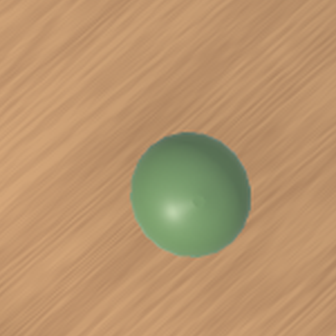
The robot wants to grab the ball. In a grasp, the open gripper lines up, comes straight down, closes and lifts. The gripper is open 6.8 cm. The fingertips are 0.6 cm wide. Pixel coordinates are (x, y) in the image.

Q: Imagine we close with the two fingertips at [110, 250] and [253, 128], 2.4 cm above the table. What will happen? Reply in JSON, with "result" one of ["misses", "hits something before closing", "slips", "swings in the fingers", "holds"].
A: {"result": "holds"}
